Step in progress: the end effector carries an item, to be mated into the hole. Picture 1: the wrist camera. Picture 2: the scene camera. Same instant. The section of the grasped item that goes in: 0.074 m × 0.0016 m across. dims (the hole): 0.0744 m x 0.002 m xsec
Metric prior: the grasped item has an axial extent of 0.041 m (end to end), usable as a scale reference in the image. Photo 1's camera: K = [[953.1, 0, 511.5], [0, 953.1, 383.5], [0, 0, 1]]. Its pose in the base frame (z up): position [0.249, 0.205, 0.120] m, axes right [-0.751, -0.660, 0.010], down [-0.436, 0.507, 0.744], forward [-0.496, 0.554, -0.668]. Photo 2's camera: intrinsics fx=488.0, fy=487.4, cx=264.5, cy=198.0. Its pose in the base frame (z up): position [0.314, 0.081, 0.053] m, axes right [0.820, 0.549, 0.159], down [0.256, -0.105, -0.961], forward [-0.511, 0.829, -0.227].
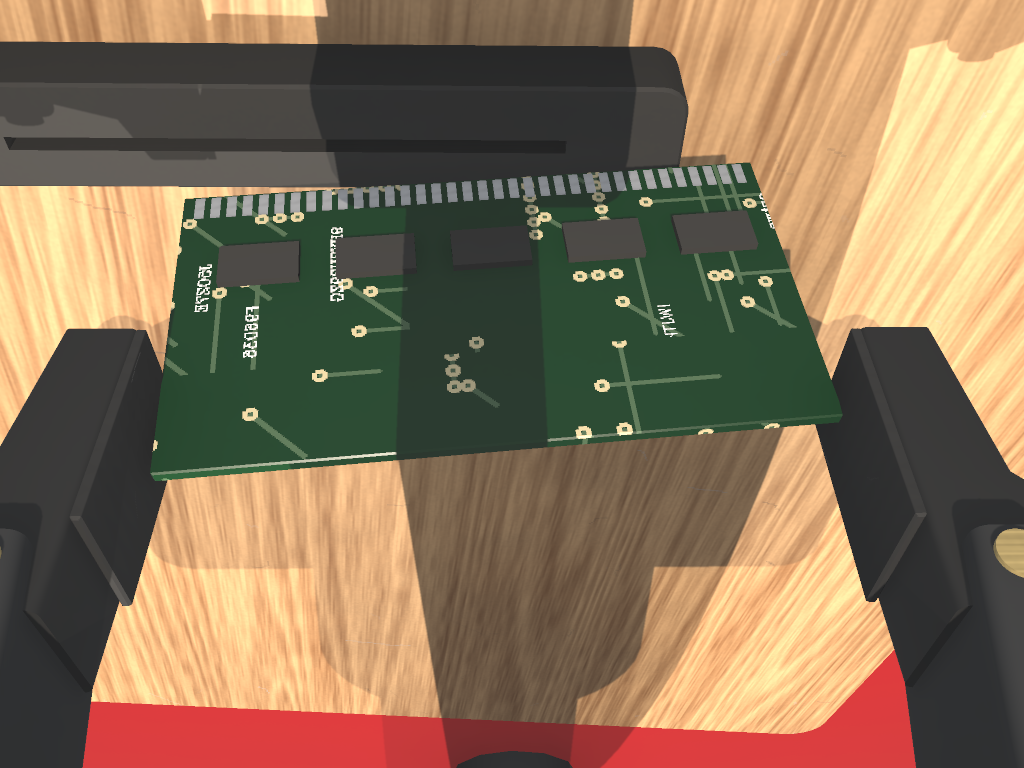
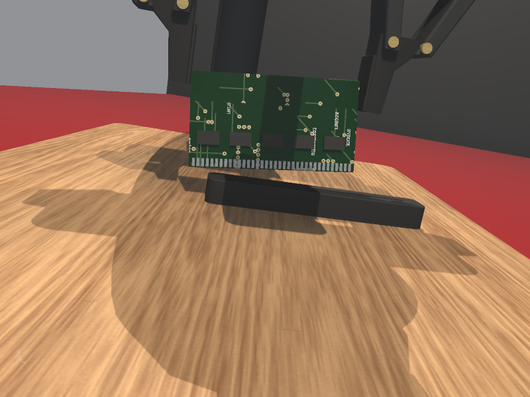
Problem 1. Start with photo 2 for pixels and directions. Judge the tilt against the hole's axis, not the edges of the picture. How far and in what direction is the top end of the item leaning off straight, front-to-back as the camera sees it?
5° away from the camera

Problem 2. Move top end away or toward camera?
toward

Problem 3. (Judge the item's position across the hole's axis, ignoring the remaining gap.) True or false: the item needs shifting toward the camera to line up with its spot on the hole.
False

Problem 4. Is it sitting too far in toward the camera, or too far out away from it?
Too far in toward the camera

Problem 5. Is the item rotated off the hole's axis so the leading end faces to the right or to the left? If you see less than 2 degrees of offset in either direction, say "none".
right

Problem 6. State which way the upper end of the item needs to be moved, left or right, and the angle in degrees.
Right, 7 degrees
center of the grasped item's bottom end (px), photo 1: (473, 183)
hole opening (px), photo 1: (287, 145)
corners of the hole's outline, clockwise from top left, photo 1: (12, 137), (557, 140), (556, 153), (18, 150)
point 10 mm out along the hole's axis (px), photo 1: (275, 191)
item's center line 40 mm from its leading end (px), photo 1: (505, 440)
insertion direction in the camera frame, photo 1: [-0.01, -0.74, 0.67]
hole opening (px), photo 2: (325, 190)
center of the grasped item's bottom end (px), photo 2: (272, 169)
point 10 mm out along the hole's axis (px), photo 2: (329, 168)
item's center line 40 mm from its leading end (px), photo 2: (277, 77)
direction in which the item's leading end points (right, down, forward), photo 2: [-0.05, 0.99, 0.13]
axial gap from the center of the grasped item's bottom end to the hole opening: 6 mm
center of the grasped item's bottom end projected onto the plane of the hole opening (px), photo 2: (270, 181)
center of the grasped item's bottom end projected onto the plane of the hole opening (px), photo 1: (474, 158)

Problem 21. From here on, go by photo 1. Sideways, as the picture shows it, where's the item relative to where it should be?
Too far right

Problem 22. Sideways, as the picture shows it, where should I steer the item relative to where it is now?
Further left
